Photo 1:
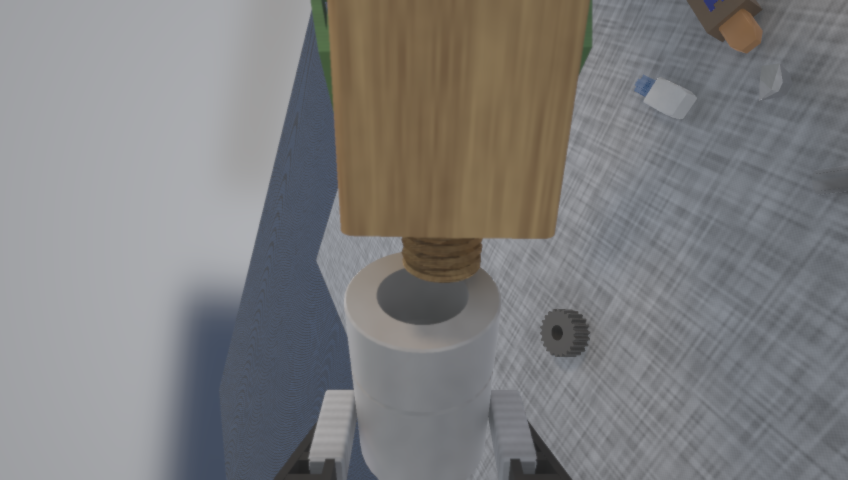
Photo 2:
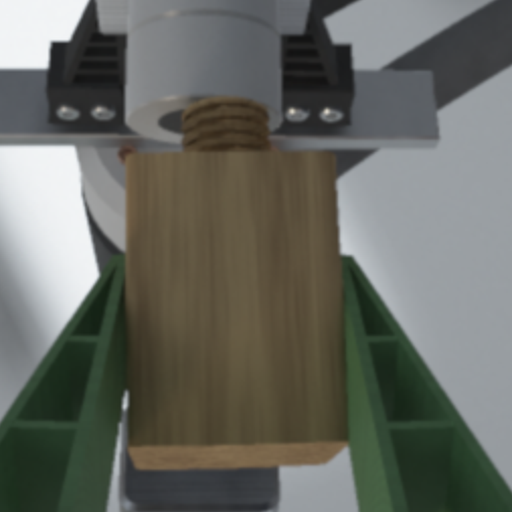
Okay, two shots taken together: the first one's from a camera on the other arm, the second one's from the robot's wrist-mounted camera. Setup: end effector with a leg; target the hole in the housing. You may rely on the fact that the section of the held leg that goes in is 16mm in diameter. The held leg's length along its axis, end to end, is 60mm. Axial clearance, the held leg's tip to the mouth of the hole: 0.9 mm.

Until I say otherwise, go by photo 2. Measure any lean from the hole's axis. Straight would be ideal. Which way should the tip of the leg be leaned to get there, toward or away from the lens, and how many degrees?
Toward the lens, 6°
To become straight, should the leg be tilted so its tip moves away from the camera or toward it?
It should be tilted so its tip moves toward the camera.
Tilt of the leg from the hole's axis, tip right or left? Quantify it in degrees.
1° left
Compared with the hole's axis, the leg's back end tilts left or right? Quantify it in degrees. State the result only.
1° right
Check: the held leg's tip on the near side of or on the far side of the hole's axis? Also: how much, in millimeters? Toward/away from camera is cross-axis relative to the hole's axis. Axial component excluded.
8 mm to the near side
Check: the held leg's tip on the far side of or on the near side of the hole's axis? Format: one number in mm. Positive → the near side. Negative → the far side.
8
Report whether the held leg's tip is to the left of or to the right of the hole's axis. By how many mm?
4 mm right
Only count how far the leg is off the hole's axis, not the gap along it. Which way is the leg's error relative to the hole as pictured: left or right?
Right
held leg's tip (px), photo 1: [441, 263]
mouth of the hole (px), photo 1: [422, 293]
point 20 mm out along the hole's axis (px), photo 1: [422, 197]
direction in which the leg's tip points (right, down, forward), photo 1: [-0.02, 0.89, 0.46]
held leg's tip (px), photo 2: [225, 113]
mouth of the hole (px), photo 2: [203, 122]
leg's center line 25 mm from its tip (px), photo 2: [229, 248]
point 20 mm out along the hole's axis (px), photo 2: [203, 228]
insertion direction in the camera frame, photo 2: [-0.01, -0.95, 0.31]
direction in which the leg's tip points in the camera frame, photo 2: [-0.03, -0.91, 0.40]
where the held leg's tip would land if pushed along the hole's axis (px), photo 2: [225, 108]
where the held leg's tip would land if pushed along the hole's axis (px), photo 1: [441, 267]
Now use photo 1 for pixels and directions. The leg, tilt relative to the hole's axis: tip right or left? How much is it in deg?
1° left
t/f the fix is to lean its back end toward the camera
true
